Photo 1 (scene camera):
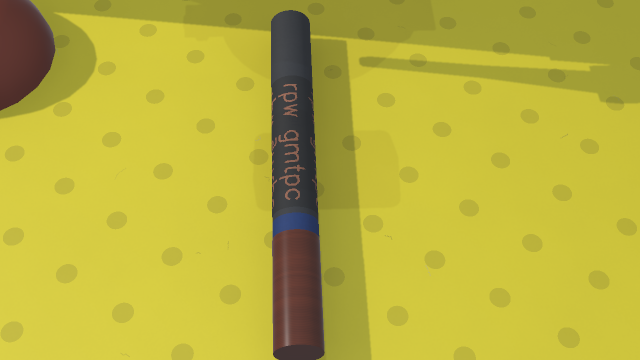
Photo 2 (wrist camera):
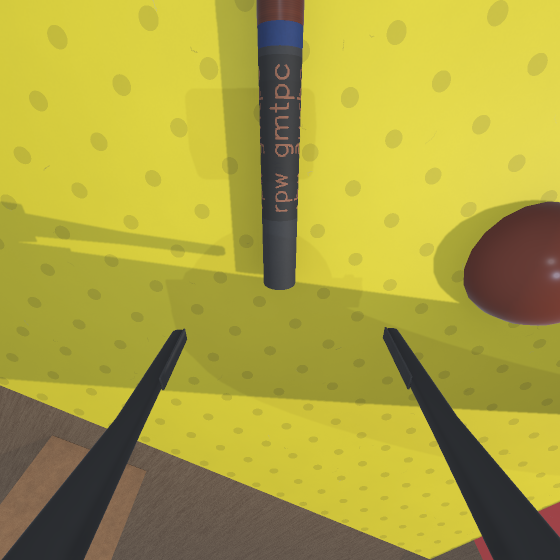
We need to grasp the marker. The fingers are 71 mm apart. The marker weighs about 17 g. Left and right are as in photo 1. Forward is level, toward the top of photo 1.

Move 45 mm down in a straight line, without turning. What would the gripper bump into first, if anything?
Nothing
